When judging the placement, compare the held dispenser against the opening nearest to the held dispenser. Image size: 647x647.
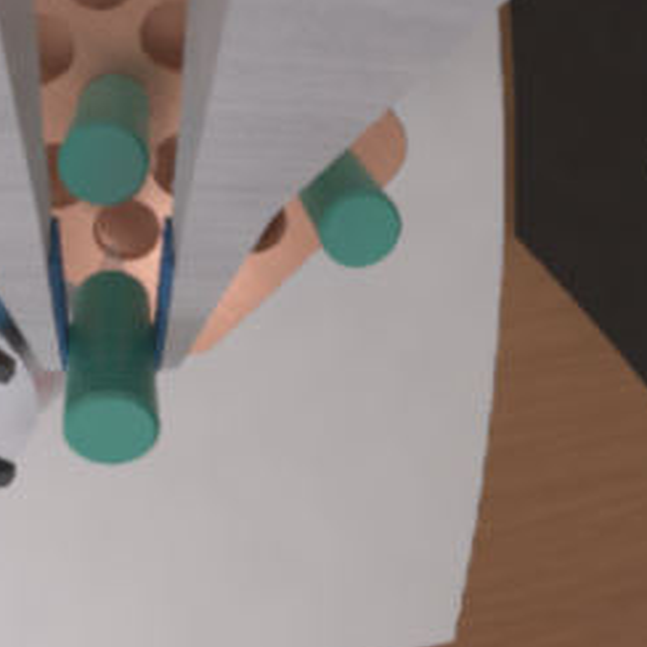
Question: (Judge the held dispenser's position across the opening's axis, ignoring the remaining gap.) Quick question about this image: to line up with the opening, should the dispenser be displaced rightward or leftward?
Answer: It should be displaced rightward.
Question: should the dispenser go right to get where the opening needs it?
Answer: yes
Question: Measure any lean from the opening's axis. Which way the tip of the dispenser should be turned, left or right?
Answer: It should be turned to the right.
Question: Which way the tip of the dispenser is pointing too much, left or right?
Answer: It points too much to the left.
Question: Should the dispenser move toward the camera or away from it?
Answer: toward
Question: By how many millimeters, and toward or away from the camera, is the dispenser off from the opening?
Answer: 2.8 mm away from the camera.
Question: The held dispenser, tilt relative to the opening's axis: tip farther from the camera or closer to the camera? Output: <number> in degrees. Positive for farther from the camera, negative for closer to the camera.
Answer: -1.1
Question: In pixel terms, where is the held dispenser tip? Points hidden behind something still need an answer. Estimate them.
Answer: (111, 247)
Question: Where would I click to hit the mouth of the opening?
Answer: (126, 230)
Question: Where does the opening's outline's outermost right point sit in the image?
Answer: (161, 234)
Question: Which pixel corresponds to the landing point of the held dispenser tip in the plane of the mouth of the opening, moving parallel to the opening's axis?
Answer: (112, 238)
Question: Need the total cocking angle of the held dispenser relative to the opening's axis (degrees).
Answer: 3.0
